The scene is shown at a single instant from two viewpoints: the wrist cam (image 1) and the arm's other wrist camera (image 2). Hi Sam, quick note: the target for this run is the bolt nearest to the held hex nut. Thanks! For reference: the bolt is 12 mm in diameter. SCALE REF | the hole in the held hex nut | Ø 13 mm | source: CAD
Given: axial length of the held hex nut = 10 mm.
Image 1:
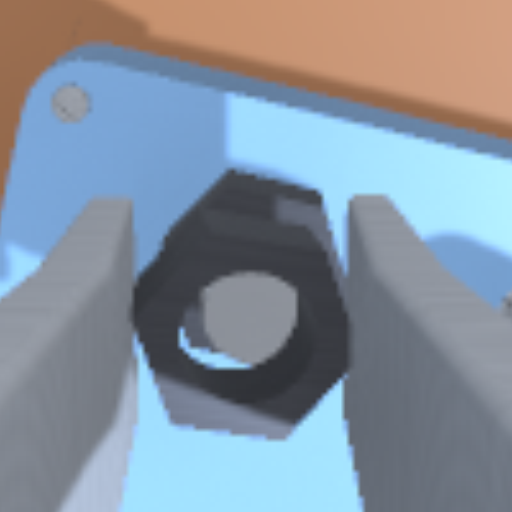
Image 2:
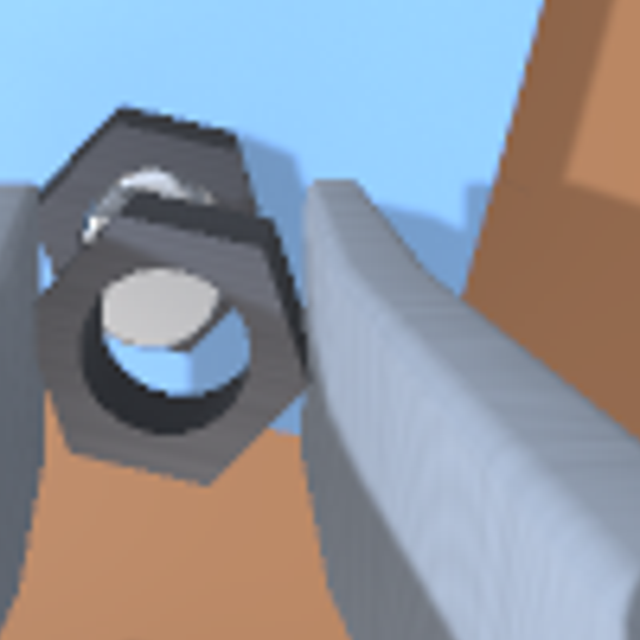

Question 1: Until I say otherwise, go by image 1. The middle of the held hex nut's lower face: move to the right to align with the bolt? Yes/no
Yes

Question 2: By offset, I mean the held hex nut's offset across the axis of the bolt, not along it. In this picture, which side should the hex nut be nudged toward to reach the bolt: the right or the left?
It should be nudged toward the right.

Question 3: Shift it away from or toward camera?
Away

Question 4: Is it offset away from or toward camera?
Toward
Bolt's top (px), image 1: (257, 313)
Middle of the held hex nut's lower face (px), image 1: (233, 308)
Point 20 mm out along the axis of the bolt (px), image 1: (259, 375)
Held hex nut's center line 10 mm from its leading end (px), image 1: (247, 338)
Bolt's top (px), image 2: (151, 283)
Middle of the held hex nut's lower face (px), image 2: (181, 317)
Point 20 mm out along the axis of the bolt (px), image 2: (148, 356)
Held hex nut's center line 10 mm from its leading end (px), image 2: (164, 352)
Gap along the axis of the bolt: 4.1 mm
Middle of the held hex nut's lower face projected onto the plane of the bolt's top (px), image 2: (181, 303)
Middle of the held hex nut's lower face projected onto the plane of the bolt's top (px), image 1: (233, 297)

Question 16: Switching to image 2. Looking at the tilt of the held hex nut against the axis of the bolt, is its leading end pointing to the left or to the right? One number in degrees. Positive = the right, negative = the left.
7.8

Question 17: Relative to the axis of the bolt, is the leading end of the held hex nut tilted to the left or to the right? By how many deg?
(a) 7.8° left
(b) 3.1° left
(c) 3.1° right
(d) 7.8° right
d

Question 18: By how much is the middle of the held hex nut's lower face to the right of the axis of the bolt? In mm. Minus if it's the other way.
2.4

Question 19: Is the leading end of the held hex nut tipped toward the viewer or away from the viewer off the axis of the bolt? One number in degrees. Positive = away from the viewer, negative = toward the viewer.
0.6
